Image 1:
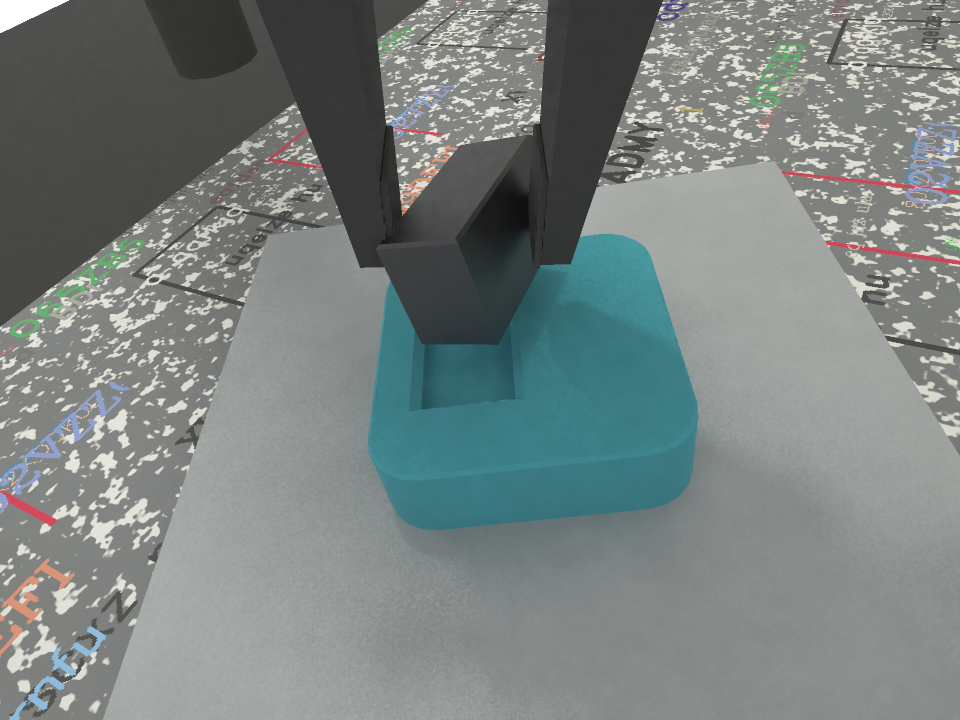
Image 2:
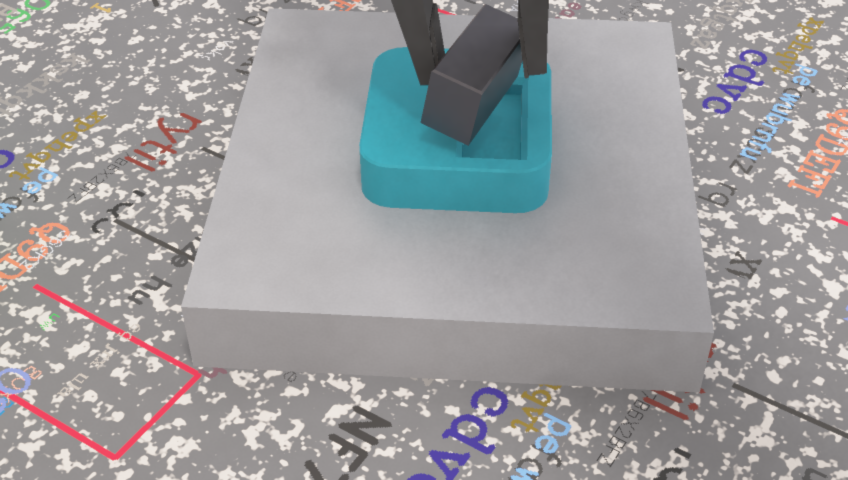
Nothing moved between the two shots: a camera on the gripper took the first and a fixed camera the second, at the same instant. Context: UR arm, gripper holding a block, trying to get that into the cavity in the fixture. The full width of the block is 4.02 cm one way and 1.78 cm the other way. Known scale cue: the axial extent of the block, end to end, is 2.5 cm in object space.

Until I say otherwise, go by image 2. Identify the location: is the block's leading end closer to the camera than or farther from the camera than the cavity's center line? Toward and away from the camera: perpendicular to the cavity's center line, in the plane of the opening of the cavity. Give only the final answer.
Closer

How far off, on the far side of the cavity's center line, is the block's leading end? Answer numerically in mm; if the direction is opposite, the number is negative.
-2.9
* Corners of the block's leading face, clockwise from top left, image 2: (472, 58), (514, 78), (467, 145), (422, 124)

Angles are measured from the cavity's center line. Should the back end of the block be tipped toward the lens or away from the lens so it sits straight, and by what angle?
Away from the lens, 7°

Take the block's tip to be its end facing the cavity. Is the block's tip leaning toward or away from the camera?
It's leaning away from the camera.

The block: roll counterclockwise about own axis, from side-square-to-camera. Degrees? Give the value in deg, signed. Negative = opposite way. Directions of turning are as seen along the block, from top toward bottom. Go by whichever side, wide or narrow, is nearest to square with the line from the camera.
-16
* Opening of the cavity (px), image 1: (465, 327)
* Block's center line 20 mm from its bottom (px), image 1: (465, 206)
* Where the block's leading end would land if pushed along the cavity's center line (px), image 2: (469, 120)
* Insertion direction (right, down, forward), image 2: [0.00, 0.72, 0.69]

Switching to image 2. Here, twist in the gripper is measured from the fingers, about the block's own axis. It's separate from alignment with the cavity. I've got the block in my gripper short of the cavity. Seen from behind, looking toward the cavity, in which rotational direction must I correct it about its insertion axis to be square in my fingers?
Counter-clockwise

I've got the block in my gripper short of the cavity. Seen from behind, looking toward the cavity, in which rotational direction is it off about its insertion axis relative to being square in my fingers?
Clockwise

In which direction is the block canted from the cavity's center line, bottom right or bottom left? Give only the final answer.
Left

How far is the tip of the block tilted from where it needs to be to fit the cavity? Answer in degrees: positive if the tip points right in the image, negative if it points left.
-9°
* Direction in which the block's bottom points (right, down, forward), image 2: [-0.15, 0.62, 0.77]
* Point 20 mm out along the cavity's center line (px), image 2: (495, 67)
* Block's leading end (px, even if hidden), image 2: (470, 100)
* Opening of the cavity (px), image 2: (493, 115)
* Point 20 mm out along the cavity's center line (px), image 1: (449, 256)
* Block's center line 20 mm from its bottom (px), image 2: (481, 56)

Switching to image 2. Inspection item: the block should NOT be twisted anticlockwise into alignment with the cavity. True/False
False
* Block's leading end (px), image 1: (495, 285)
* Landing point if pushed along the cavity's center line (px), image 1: (500, 314)
